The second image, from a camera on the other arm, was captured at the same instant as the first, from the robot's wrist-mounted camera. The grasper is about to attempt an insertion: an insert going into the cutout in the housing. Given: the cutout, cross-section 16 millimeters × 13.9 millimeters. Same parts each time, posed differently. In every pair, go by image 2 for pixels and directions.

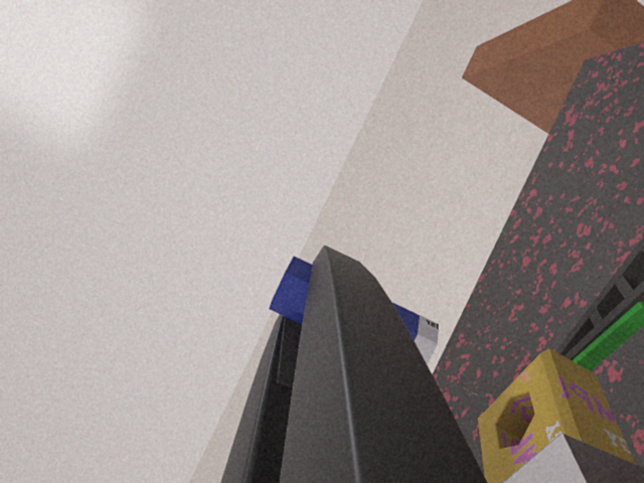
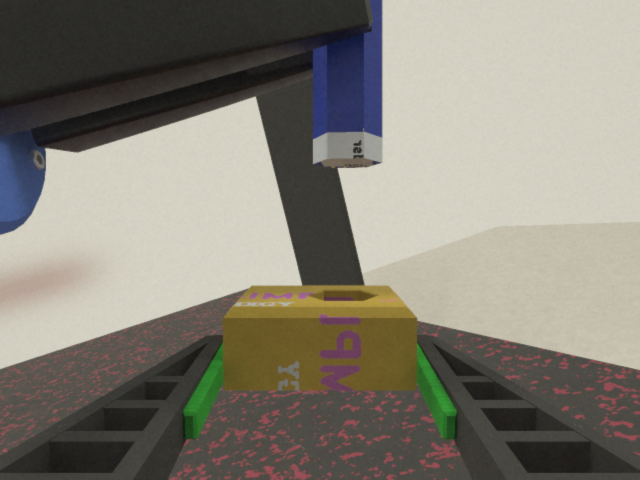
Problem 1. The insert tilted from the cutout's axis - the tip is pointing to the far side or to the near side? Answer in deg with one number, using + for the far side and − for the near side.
-4.4
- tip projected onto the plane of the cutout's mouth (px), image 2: [347, 298]

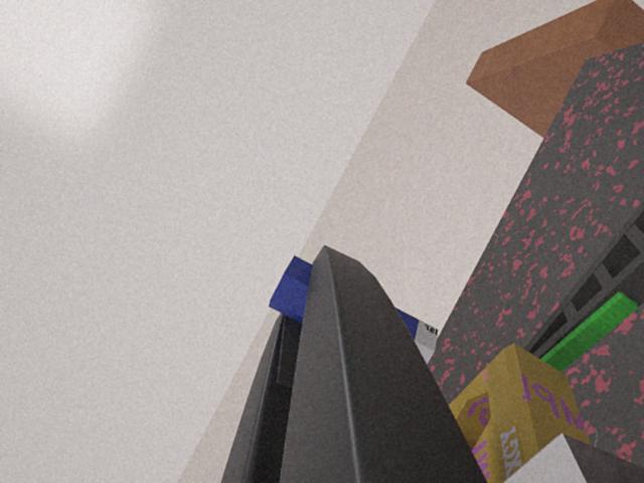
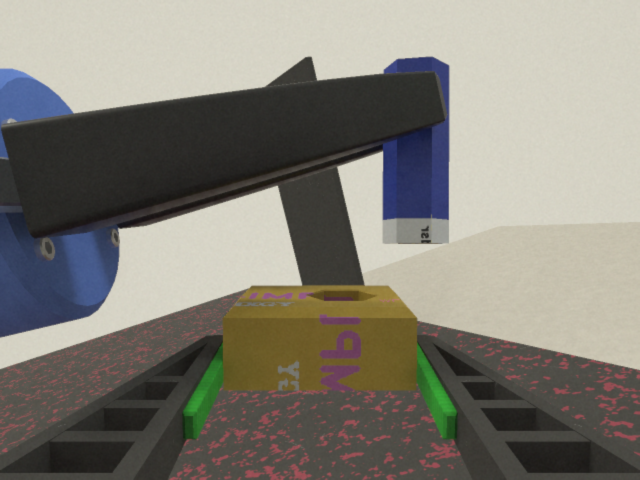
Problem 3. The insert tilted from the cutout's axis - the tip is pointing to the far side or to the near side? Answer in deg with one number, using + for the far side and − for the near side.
-5.0
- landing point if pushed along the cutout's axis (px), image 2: [414, 294]

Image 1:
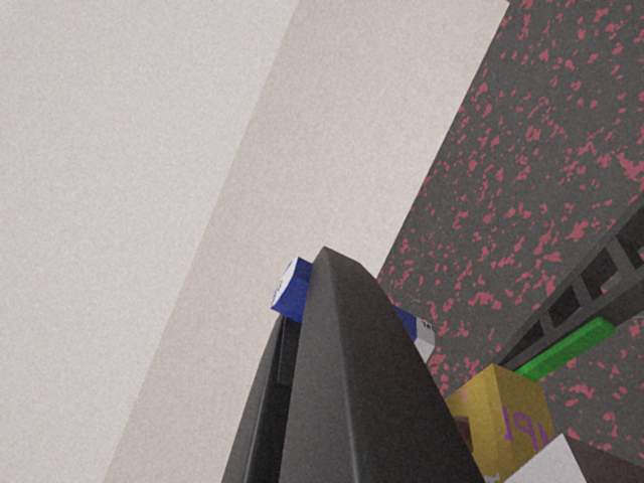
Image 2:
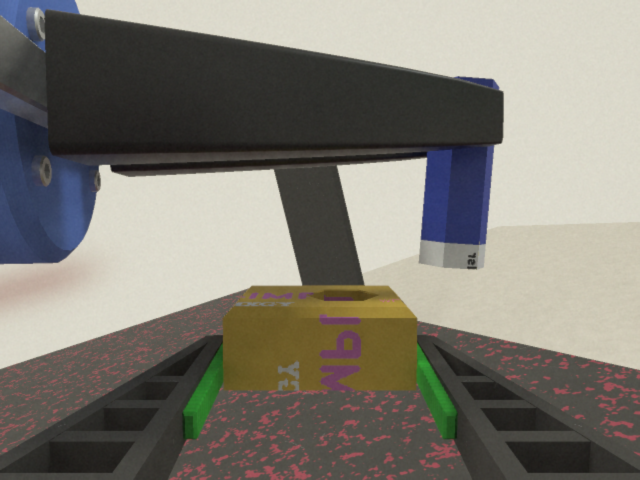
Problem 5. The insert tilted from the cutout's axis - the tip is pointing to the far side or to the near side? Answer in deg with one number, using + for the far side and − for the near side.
-0.7
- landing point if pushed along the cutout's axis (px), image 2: [450, 295]
